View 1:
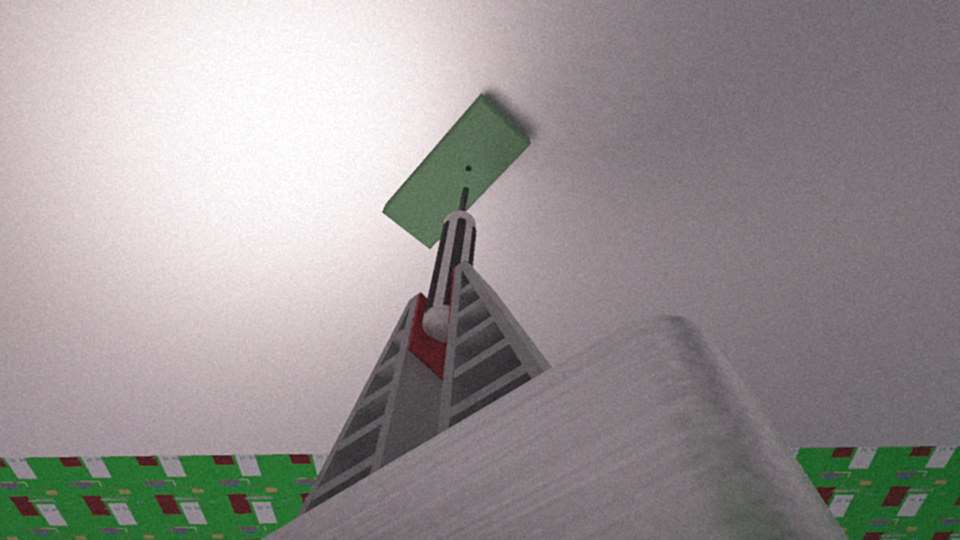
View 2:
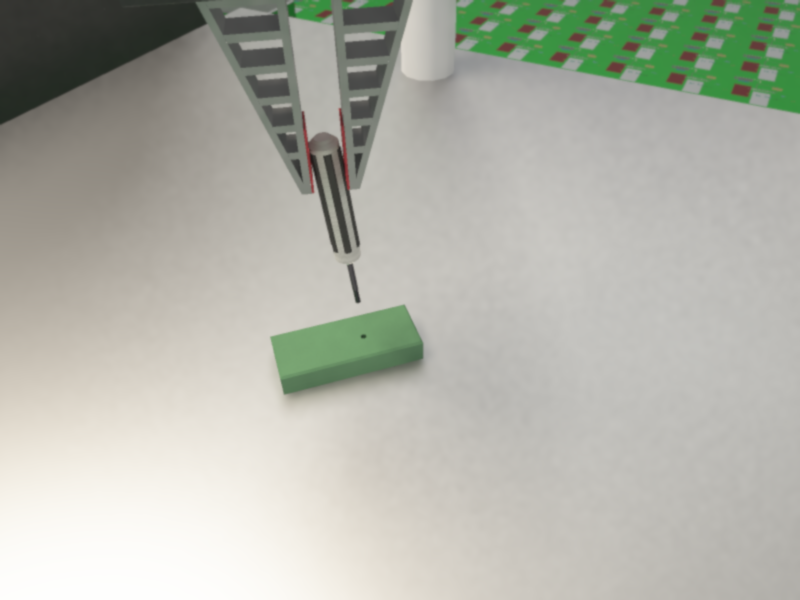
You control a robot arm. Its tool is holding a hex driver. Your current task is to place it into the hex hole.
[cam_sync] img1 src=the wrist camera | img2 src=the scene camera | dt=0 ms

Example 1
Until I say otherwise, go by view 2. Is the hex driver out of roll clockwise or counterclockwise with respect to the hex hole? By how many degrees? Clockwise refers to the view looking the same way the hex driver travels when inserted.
Hard to tell from this view: somewhere between 36° clockwise and 0°. A closer look or another angle would help.
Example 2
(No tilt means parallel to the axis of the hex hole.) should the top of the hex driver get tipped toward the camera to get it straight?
no
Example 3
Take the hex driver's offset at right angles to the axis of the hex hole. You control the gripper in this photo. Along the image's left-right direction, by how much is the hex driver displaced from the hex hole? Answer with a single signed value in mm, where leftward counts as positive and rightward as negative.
+1.2 mm
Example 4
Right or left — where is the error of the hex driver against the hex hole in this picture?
Left
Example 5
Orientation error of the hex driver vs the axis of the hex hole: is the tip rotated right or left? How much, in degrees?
Right, 5°
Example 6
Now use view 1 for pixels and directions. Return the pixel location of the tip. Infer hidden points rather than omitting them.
(465, 189)
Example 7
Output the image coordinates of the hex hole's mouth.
(468, 168)
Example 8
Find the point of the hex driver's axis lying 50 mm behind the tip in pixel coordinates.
(456, 245)
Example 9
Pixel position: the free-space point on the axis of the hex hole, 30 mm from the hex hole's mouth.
(467, 189)
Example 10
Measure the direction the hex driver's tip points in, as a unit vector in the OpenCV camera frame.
[0.05, -0.56, 0.83]
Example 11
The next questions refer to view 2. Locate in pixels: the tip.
(358, 301)
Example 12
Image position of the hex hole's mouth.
(363, 336)
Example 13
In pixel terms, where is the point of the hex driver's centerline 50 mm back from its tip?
(342, 229)
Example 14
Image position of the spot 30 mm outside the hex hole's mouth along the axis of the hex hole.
(360, 297)
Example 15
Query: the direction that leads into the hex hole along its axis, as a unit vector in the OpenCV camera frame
[0.02, 0.73, 0.68]
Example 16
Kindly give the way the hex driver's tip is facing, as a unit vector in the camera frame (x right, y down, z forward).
[0.10, 0.69, 0.71]
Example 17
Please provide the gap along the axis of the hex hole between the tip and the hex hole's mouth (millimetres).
27.4 mm
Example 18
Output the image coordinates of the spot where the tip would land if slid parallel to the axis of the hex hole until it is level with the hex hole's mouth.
(361, 337)
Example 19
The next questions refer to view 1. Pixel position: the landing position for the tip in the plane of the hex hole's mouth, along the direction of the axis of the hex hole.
(467, 170)
